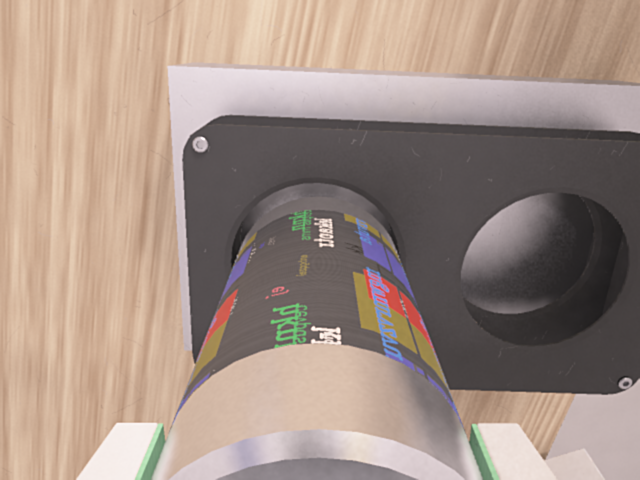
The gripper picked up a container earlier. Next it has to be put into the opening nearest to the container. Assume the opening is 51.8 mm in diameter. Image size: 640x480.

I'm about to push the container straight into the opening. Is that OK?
Yes. It's lined up and straight, so slide it straight in.
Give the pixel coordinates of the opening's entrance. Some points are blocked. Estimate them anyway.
(315, 266)
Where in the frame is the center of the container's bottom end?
(318, 272)
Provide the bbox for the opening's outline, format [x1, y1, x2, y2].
[230, 184, 400, 339]
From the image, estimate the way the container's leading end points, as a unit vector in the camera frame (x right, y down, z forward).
[0.00, -0.35, 0.94]
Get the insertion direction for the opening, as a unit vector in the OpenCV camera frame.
[0.00, -0.35, 0.94]
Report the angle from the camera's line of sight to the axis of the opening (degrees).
23°
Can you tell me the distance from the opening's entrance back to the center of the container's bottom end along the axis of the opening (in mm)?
5.6 mm
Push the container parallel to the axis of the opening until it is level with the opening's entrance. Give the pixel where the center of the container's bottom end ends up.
(318, 264)
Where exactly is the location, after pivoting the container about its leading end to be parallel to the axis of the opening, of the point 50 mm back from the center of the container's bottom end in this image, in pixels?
(317, 371)
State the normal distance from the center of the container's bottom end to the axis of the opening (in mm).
1.0 mm
